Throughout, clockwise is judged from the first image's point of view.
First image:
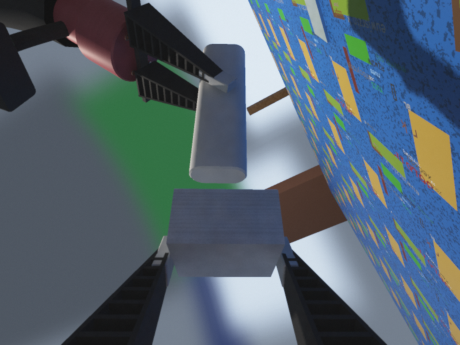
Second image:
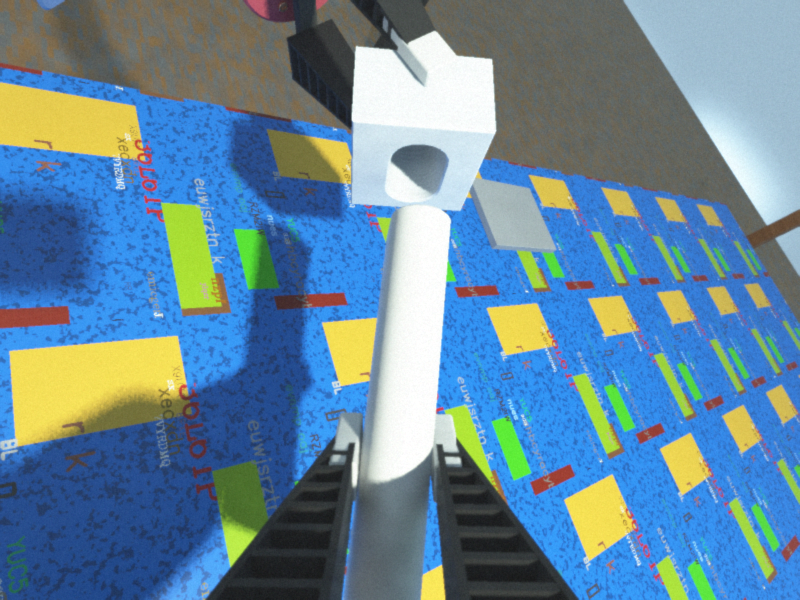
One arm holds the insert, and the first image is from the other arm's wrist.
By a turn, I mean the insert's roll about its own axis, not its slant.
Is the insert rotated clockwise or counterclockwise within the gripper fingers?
counterclockwise

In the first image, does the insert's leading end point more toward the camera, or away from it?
toward

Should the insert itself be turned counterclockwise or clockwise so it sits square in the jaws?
clockwise
